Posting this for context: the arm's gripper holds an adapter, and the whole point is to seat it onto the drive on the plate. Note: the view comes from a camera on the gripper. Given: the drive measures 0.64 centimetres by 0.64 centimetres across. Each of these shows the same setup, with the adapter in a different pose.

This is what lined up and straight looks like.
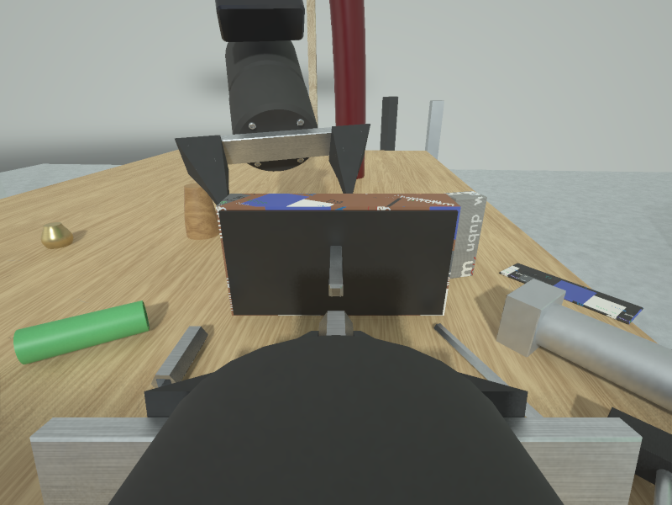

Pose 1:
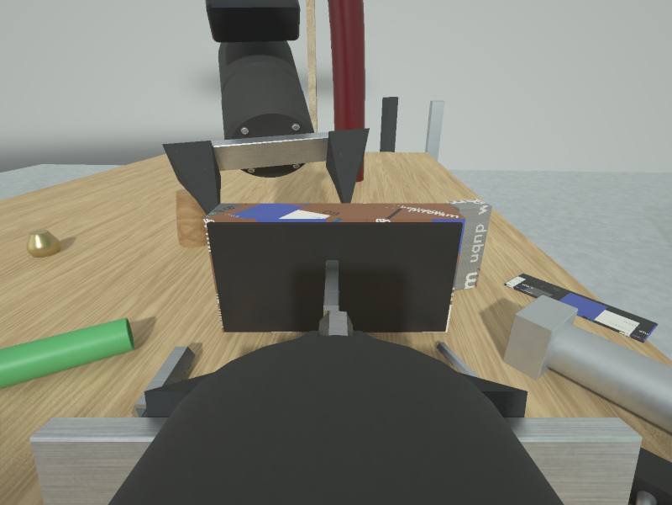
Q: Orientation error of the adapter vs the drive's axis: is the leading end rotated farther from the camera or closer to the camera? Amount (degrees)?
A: 0.0 deg

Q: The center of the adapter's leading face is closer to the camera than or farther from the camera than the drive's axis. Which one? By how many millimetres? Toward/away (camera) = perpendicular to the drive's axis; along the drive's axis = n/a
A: 2.1 mm closer

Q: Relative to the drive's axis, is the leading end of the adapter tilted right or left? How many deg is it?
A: 0.0 deg

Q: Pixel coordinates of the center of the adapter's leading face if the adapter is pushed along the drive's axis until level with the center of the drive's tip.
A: (336, 309)

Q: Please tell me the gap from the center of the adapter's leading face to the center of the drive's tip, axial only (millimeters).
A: 8.7

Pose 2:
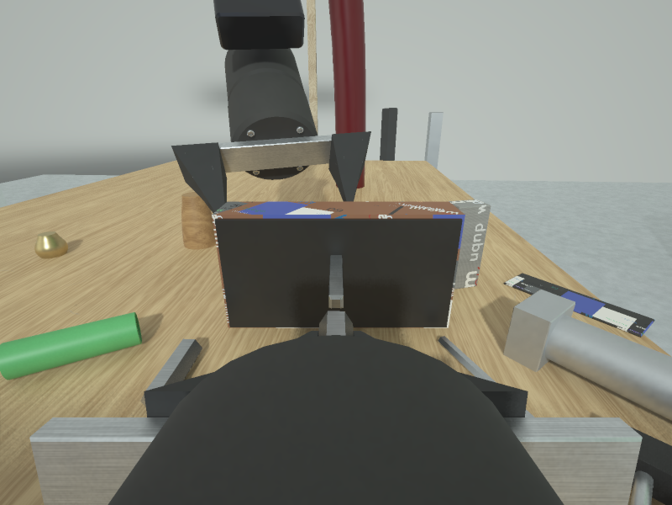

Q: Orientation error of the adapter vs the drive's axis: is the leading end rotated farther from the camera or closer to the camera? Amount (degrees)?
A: 0.3 deg farther

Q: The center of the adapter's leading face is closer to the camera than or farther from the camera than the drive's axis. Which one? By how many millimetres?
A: 0.0 mm

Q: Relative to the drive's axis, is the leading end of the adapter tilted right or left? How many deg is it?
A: 0.1 deg right

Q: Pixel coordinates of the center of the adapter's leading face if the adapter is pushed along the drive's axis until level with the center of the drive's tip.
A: (336, 303)

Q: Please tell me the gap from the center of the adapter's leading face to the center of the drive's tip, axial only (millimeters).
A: 14.6

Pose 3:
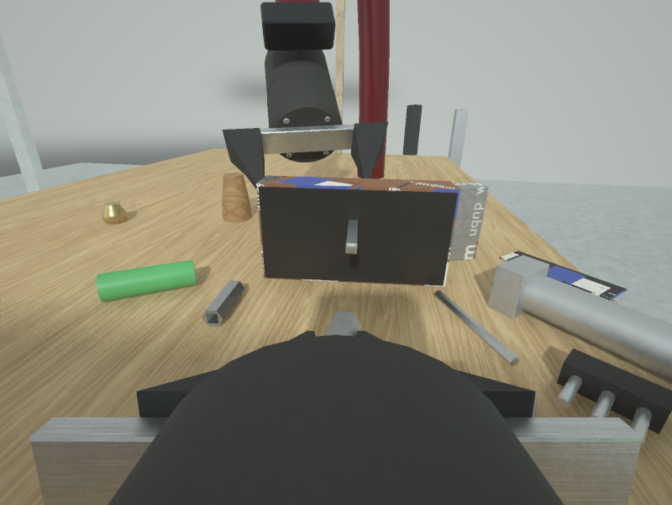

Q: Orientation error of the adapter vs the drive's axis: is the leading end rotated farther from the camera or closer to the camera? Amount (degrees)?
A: 2.6 deg farther

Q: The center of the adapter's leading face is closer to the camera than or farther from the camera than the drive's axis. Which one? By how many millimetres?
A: 4.0 mm farther

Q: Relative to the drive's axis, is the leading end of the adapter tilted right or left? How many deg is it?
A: 10.2 deg right

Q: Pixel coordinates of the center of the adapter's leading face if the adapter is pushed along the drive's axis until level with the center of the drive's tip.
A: (350, 256)

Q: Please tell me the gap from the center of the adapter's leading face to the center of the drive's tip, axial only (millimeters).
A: 64.7

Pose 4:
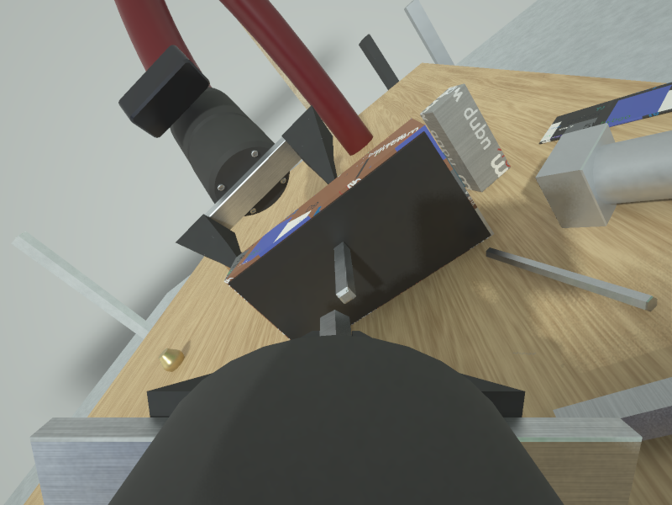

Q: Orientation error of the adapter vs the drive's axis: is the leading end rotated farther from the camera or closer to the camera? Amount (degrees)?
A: 8.1 deg farther

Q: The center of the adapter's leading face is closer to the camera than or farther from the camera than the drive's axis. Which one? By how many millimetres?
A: 2.9 mm farther

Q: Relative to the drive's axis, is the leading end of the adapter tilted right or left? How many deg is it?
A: 0.7 deg left

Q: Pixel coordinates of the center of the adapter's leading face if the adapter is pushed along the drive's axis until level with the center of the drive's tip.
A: (334, 303)

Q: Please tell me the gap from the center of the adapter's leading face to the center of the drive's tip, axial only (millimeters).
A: 13.2

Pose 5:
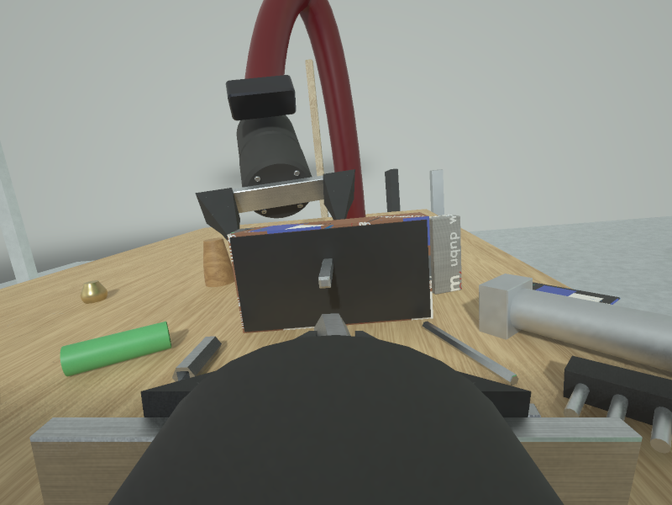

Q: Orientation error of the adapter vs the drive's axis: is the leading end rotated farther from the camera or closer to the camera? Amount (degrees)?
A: 3.1 deg farther

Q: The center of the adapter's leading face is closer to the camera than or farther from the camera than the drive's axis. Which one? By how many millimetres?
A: 0.9 mm farther

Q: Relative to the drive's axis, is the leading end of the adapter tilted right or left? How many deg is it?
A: 8.7 deg left

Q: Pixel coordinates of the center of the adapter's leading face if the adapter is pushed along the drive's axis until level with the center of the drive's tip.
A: (334, 286)

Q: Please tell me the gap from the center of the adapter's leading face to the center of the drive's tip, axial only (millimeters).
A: 52.1

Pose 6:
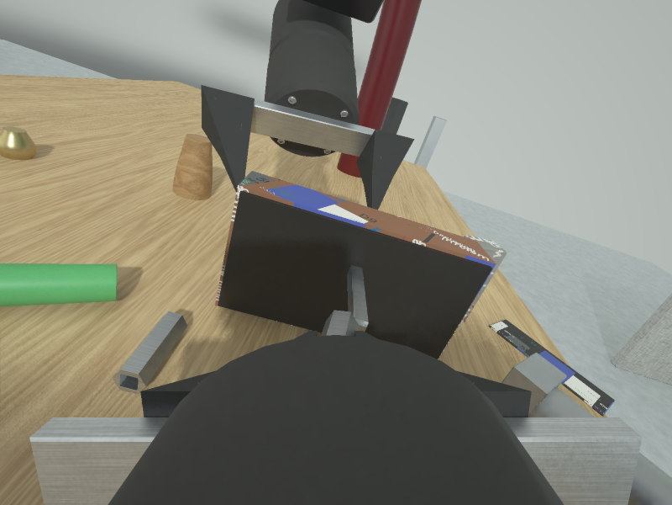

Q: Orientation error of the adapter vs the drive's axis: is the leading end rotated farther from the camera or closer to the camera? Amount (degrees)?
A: 2.3 deg farther

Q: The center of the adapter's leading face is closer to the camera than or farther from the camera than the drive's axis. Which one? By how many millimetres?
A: 4.2 mm closer

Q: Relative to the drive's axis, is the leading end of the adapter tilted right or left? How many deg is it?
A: 8.8 deg right

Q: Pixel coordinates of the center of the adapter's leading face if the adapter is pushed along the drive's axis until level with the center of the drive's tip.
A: (342, 320)

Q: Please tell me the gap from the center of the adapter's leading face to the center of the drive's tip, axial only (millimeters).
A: 1.1

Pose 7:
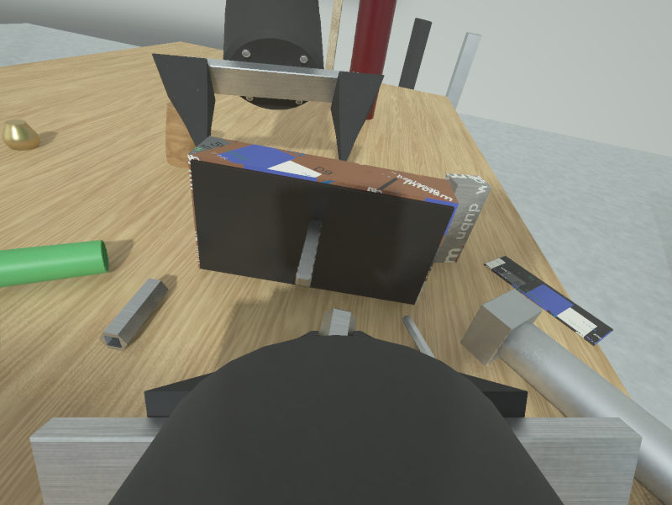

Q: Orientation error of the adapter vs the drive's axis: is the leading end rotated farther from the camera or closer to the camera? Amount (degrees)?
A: 17.7 deg closer

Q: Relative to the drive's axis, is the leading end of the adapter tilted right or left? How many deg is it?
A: 3.3 deg right

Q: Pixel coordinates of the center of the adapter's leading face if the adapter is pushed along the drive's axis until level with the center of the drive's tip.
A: (342, 288)

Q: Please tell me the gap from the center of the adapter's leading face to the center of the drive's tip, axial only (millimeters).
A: 15.7
